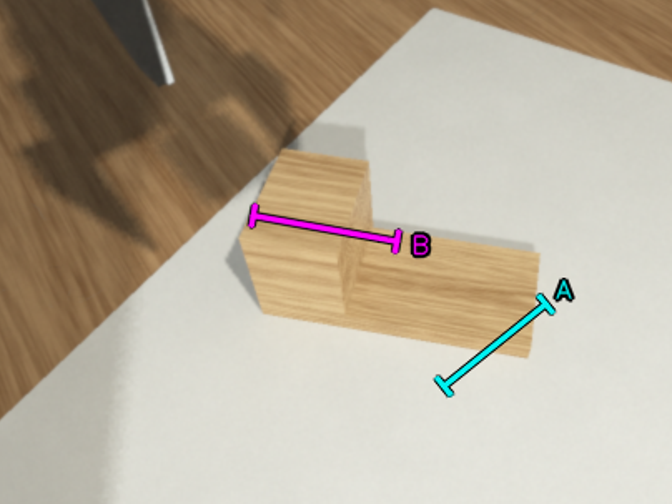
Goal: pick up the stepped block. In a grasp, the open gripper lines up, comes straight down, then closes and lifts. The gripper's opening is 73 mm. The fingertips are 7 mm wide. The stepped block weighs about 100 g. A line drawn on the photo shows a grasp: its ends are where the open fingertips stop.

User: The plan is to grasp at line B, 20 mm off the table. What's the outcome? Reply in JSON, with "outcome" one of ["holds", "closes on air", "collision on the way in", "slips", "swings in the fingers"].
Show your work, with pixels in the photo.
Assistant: Open fingertips: (253, 215) and (396, 241)
Way in: clear.
The fingers overlap it by 34 mm from their tips.
Width at the pads: 41 mm
Once gripped, the pads press on it head-on.
Weight: about 100 g
Center of mass: (351, 253), 23 mm horizontally from the middle of where it's gripped
The pads can hold that.
Answer: {"outcome": "holds"}
